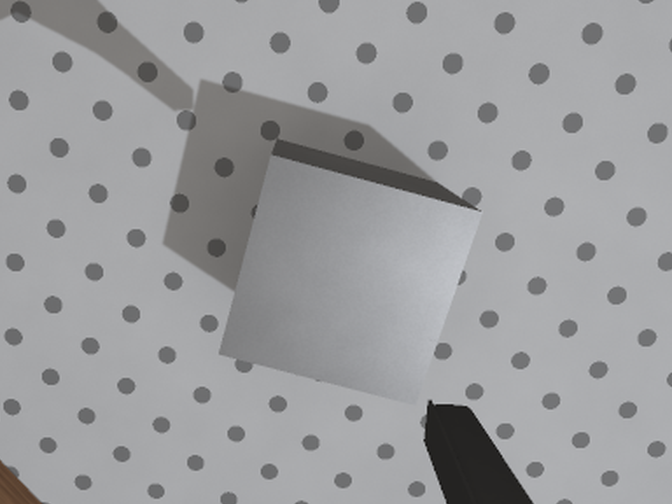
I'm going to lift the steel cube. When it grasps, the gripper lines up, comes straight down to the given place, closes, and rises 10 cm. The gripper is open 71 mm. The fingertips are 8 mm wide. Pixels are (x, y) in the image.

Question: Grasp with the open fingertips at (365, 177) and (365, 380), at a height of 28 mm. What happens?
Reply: A finger hits the steel cube on the way in.
